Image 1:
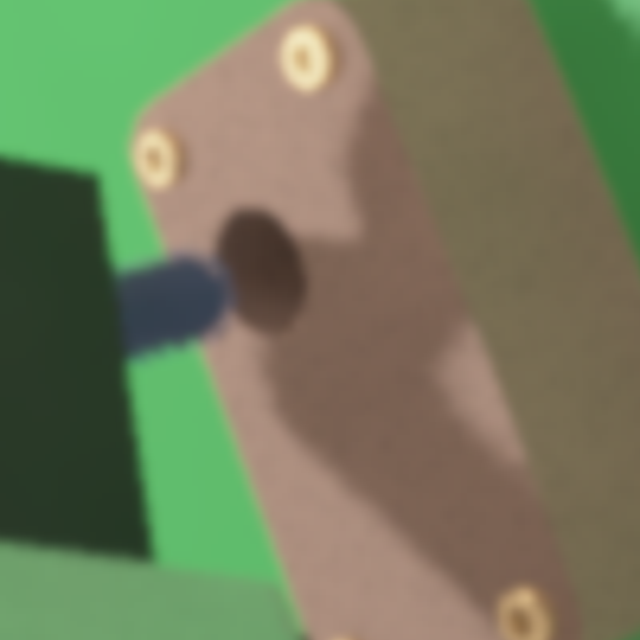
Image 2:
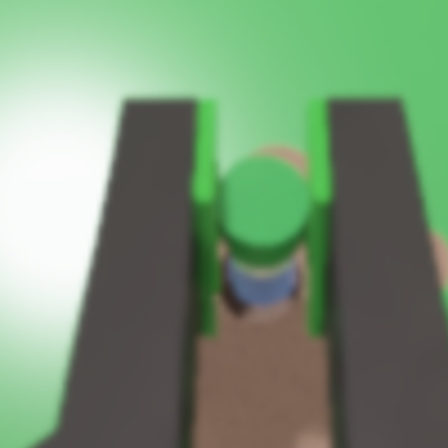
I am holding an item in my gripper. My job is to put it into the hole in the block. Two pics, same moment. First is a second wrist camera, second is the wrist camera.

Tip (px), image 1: (205, 293)
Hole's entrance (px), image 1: (257, 272)
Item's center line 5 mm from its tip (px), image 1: (163, 305)
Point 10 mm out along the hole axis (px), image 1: (175, 294)
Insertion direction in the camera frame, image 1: [0.83, -0.14, 0.54]
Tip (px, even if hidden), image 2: (263, 276)
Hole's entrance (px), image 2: (259, 280)
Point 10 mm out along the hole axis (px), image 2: (258, 262)
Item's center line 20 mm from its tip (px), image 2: (262, 236)
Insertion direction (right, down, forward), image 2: [0.00, 0.43, 0.91]
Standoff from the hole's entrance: 7.7 mm
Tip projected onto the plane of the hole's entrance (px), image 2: (263, 289)
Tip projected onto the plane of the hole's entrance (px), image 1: (268, 276)
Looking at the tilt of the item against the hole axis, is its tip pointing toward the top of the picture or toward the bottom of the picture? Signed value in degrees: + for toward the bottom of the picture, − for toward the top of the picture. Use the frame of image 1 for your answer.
-0.1
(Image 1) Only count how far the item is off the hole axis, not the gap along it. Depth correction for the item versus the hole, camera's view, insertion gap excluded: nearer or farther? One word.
farther
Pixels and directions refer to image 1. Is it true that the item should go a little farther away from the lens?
Yes
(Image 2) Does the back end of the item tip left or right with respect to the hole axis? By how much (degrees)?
0.1° left
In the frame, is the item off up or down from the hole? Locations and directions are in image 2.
down
